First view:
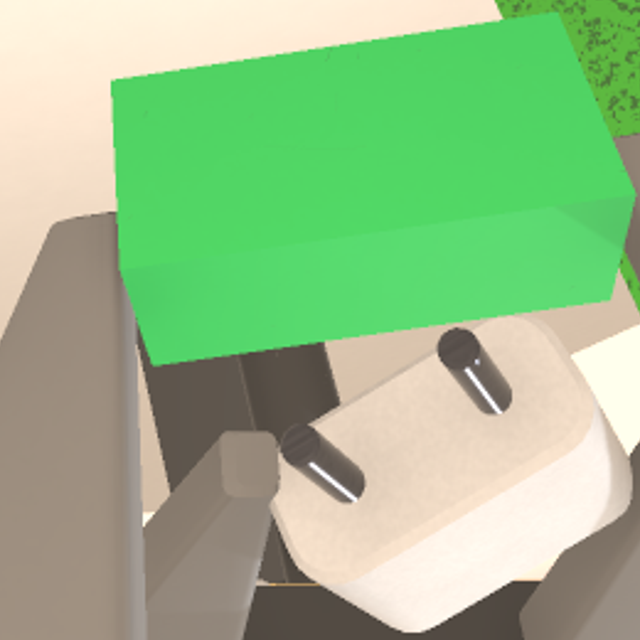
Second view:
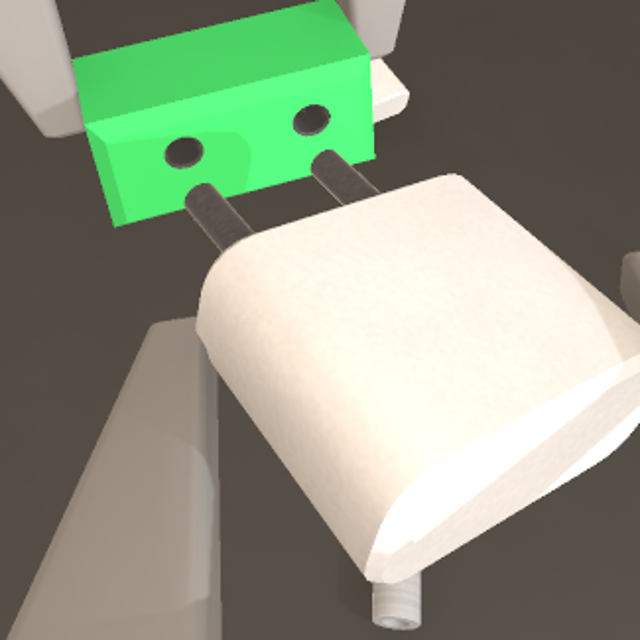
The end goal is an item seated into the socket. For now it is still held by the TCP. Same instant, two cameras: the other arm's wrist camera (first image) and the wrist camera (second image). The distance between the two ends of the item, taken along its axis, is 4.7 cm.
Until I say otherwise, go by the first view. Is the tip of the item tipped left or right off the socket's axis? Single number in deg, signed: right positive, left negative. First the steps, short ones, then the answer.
Tip at (377, 395)
30 mm back along its center line: (453, 474)
If it were straight, that would be at (382, 506)
The difference has a component of 73.1 px right
At about 8.5 px/mm, that's 73.1 / 8.5 = 8.6 mm
Its tail end leans asin(8.6 / 30) = 17° that way, so its tip points left
So: -17
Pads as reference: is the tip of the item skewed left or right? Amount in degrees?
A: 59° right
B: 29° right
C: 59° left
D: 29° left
D
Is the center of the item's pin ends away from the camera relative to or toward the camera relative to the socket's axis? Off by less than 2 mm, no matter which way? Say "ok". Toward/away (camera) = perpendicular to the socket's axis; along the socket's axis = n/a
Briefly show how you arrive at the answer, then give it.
The first view: tip at (377, 395), socket at (376, 270)
The second view: tip at (262, 177), socket at (248, 136)
Let g be the gap along the axis, d the offset away from the first view's camera, and s the offset to the right in the first view
s ≈ -0.5 mm
In the first view it looks 12.4 mm out along the axis: 0.5 g - 0.87 d = 12.4
In the second view it looks 5.4 mm out along the axis: 0.64 g + 0.76 d + 0.02 s = 5.4
Solving: g = 15.1 mm, d = -5.6 mm
So: Toward
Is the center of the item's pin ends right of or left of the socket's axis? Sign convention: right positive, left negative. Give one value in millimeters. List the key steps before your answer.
Tip at (377, 395), socket at (376, 270)
Gap along the axis ≈ 15.0 mm
Pushed straight in, it lands at (373, 323)
Its miss has a component of 5.0 px left
Scale that way ≈ 10.74 px/mm
Offset = 5.0 / 10.74 = 0.5 mm
So: -0.5
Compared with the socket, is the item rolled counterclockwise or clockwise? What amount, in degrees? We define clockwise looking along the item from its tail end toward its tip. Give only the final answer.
Clockwise, 16°
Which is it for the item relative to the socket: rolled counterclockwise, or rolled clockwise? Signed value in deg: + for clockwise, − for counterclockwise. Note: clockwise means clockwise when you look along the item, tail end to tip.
+16
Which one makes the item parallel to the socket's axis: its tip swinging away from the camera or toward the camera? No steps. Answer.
Away
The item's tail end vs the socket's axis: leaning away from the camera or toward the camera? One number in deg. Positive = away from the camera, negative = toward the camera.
+7
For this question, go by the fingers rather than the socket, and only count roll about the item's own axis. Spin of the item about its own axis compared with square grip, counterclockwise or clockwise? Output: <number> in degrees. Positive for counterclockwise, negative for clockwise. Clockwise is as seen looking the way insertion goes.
-20
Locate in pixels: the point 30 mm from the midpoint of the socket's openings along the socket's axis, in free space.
(382, 406)
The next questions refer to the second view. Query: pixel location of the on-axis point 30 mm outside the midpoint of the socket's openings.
(310, 287)
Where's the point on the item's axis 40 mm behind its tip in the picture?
(481, 408)
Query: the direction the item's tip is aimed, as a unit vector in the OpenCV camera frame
[-0.54, -0.53, 0.66]
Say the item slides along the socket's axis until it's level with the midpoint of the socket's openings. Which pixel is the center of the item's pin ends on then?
(234, 109)
